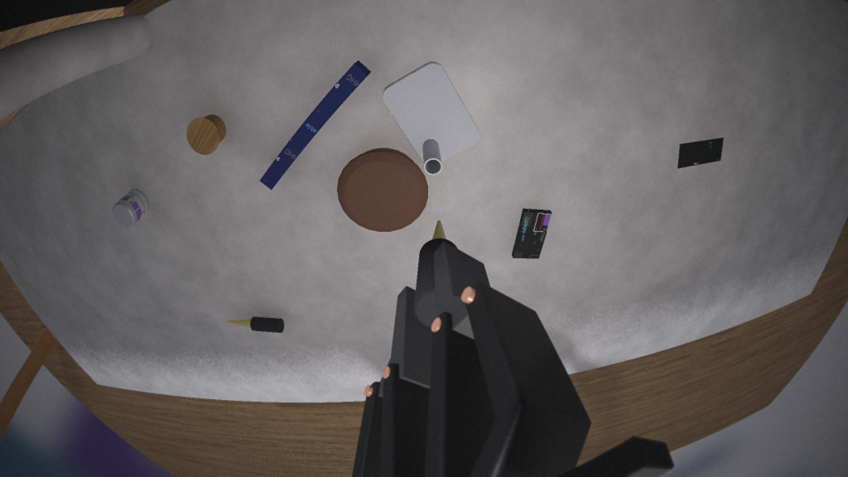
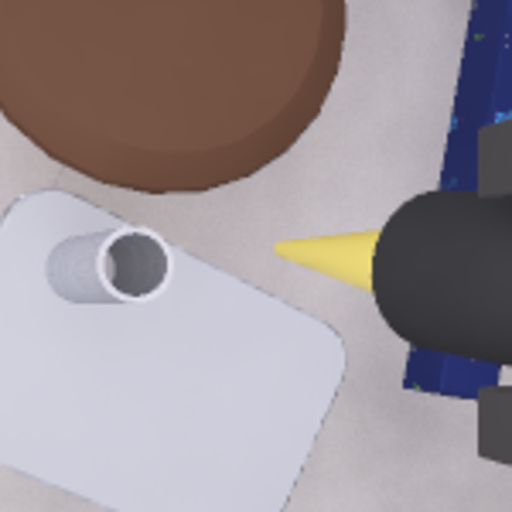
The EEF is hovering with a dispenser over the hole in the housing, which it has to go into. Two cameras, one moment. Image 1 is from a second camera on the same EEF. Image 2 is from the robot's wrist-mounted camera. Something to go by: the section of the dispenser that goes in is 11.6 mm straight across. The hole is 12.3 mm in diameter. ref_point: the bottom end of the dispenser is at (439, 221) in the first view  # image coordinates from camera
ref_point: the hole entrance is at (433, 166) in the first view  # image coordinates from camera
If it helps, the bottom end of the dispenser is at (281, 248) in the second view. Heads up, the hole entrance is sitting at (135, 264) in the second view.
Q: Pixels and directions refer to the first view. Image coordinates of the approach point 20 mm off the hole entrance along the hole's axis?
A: (434, 177)
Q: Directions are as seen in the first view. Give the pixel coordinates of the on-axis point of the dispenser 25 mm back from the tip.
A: (439, 240)
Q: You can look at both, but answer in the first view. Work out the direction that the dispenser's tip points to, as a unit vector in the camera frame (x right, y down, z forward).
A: [0.04, -0.44, 0.90]
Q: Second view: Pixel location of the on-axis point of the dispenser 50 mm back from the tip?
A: (472, 274)
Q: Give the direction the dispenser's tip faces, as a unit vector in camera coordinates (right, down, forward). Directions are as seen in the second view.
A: [-0.60, -0.09, 0.80]
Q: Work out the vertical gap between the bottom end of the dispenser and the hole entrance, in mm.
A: 83.2 mm
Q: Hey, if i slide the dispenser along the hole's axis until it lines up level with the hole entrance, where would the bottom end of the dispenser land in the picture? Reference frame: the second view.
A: (135, 263)
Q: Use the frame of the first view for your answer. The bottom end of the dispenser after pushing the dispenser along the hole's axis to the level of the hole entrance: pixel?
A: (433, 167)
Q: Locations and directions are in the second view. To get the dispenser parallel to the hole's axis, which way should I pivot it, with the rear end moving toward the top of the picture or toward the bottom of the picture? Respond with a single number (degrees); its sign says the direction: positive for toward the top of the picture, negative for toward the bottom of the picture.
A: +5
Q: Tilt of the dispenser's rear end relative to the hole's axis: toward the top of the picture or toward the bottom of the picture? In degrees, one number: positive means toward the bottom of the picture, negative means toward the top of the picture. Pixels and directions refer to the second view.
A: +5
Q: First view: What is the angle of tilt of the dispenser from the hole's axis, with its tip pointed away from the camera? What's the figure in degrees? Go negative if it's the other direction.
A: +9
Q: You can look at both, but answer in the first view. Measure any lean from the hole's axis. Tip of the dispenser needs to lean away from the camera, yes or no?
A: No
